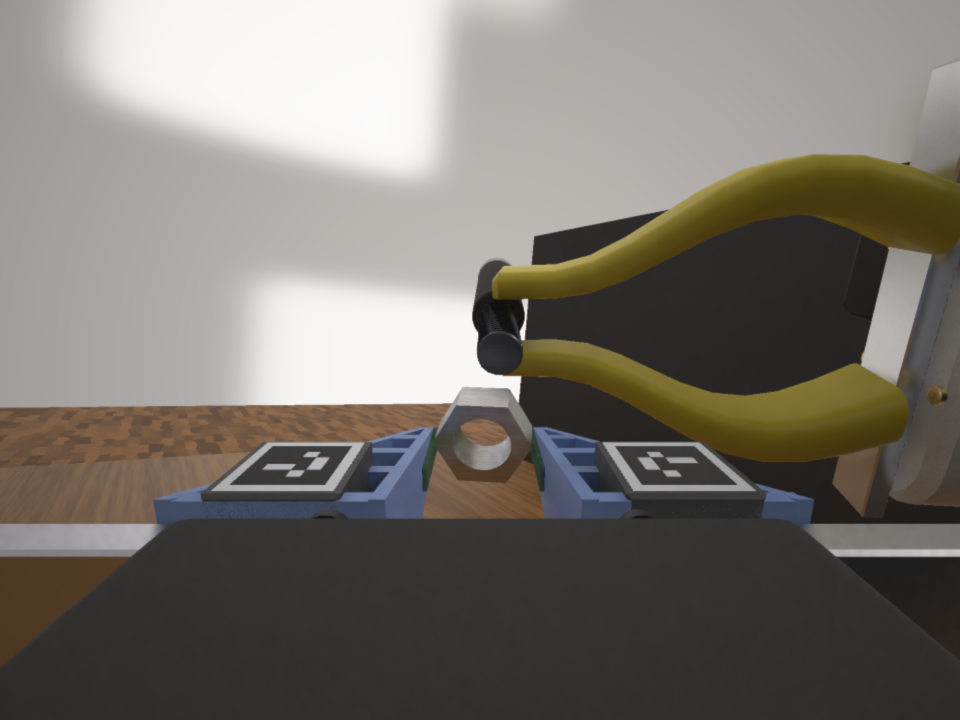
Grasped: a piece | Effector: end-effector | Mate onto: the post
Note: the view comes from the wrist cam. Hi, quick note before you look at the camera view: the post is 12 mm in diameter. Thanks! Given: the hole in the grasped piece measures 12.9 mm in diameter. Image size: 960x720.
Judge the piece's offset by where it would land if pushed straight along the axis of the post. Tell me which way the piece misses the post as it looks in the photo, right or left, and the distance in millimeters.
Left, 3 millimeters
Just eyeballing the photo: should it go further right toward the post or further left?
It should go further right.
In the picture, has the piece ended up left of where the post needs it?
Yes
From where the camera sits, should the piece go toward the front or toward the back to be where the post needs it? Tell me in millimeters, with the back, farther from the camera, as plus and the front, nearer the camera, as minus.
-15 mm
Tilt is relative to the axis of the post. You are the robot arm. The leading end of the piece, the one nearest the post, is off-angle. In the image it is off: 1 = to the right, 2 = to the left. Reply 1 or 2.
1
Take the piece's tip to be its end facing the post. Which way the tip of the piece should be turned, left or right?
It should be turned to the left.
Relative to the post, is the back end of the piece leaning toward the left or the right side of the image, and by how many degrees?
Toward the left side, 4 degrees
